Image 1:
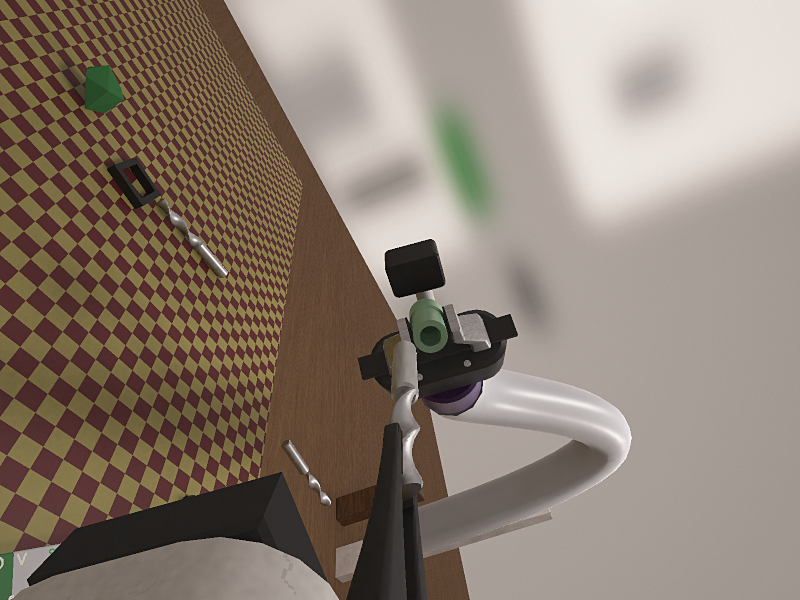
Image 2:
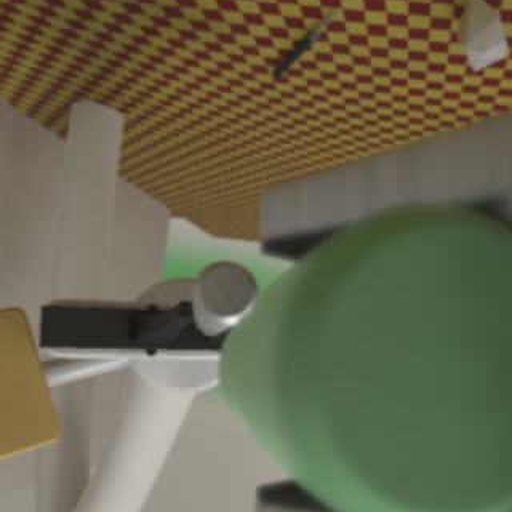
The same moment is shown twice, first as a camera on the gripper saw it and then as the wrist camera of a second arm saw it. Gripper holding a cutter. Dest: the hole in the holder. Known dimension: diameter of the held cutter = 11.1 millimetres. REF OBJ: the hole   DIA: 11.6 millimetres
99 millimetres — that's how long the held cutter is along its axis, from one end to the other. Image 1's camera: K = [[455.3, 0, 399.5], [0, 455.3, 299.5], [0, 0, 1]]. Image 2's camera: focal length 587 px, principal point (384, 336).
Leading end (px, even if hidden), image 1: (404, 350)
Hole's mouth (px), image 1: (430, 336)
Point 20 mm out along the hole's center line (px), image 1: (433, 348)
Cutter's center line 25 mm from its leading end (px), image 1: (404, 373)
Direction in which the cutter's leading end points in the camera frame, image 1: [0.01, -0.30, 0.95]
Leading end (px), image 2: (226, 291)
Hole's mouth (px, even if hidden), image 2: (290, 369)
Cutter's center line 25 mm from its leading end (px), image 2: (220, 302)
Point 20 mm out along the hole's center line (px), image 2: (264, 368)
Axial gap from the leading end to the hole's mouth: 26 mm
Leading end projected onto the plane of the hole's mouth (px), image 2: (250, 268)
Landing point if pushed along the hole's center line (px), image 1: (404, 333)

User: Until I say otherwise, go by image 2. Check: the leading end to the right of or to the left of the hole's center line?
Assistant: Left

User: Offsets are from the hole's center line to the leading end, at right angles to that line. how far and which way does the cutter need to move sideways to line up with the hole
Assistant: 6 mm right

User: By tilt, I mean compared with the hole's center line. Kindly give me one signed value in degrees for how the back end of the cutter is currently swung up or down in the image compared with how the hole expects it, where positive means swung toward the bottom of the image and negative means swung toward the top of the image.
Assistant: -2°

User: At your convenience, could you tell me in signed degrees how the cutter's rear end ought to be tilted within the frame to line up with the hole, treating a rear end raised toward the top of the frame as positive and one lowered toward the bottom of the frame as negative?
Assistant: -2°

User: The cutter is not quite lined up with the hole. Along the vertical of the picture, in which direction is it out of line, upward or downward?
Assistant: Upward

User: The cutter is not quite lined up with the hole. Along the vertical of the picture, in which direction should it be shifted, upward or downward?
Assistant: Downward

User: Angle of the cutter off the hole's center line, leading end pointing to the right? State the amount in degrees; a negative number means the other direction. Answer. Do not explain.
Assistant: -4

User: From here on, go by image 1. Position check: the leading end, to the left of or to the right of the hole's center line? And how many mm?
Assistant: Left, 14 mm

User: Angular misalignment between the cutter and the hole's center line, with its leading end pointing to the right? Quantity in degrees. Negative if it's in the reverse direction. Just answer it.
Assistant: 1

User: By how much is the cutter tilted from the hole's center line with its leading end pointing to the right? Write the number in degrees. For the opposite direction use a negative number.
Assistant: 1

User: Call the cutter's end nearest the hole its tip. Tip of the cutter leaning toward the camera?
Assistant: Yes

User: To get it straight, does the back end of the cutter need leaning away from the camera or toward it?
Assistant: Toward the camera
